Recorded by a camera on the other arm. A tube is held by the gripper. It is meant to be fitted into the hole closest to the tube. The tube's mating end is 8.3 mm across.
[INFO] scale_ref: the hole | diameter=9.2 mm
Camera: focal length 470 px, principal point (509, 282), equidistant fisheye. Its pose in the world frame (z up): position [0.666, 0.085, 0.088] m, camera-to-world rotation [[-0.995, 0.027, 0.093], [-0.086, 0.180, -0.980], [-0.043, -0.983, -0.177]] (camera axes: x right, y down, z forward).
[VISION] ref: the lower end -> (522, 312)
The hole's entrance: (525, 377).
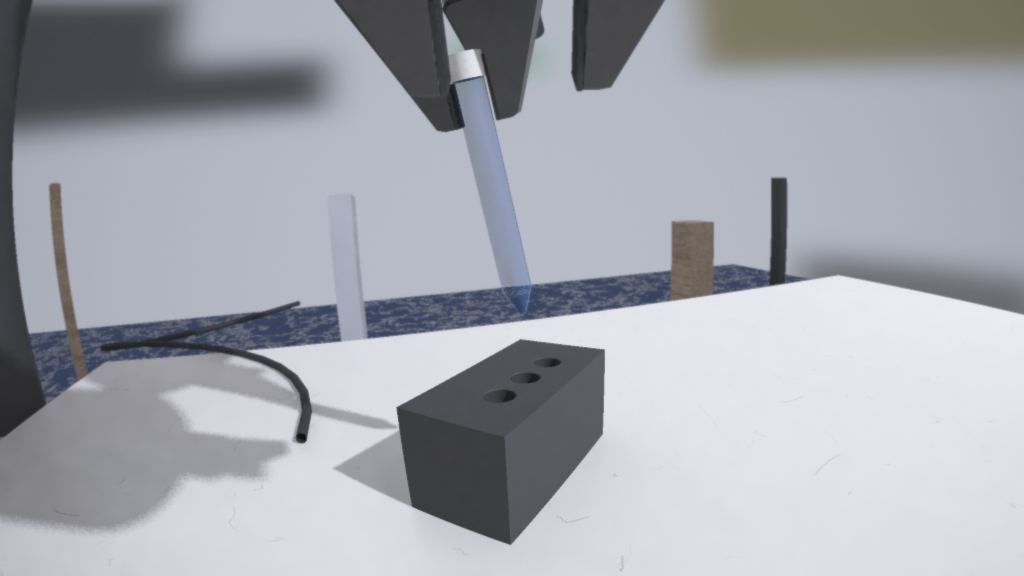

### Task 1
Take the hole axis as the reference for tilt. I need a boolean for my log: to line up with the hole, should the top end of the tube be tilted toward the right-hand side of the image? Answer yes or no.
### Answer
yes

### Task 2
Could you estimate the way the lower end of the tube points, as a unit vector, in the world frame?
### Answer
[-0.16, -0.21, -0.97]

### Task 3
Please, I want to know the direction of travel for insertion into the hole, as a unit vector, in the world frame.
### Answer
[0.00, 0.00, -1.00]

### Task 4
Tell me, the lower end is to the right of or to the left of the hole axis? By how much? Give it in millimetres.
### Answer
0 mm

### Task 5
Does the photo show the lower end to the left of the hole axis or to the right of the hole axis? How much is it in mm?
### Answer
0 mm

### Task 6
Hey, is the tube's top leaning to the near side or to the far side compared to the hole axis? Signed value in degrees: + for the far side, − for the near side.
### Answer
-12

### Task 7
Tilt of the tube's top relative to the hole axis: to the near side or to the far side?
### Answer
near side

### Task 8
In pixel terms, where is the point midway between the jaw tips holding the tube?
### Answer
(480, 123)

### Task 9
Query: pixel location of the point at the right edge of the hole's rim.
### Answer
(540, 376)

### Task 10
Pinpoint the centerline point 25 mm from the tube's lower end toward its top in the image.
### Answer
(503, 231)

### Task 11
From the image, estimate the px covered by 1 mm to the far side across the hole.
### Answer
1.2

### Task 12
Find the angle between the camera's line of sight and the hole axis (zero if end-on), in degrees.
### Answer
68

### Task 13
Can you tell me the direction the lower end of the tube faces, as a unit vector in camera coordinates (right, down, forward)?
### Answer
[0.22, 0.91, 0.36]

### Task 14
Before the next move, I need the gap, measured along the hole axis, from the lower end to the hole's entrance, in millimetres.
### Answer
21

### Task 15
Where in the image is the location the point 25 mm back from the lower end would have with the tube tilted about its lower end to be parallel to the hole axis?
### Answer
(519, 226)

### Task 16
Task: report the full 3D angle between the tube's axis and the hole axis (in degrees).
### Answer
15
